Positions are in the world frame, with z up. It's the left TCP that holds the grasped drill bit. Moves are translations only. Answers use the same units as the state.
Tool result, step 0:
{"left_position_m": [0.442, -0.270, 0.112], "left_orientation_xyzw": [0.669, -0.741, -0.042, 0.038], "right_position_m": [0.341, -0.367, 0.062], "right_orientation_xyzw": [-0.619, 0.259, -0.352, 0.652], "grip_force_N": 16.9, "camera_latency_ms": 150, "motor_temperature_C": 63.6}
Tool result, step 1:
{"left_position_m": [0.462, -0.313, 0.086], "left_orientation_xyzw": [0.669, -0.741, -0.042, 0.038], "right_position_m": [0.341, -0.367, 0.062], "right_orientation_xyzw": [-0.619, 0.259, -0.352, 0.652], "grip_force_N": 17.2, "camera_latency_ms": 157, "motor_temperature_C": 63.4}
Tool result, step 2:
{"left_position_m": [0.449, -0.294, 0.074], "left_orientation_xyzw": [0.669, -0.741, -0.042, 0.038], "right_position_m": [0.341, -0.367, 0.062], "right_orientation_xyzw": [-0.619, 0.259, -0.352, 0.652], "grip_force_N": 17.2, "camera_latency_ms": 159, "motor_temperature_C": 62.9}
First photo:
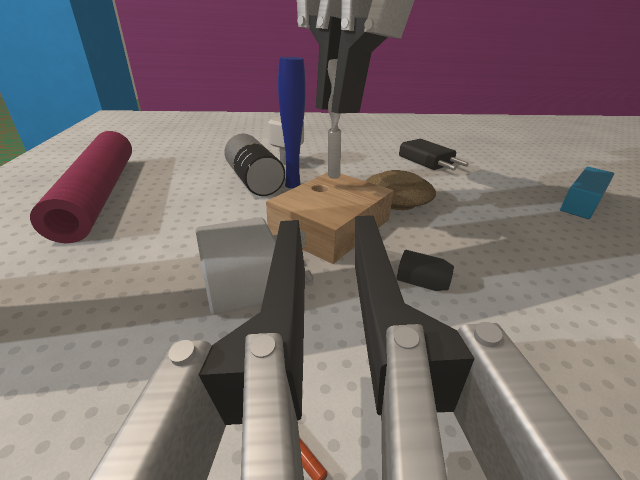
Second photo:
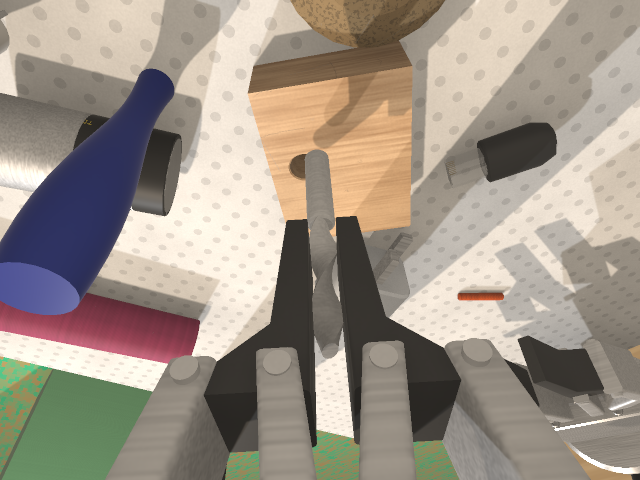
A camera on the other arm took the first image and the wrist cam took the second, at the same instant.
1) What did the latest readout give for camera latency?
159 ms

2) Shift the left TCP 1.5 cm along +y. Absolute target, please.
[0.449, -0.279, 0.074]
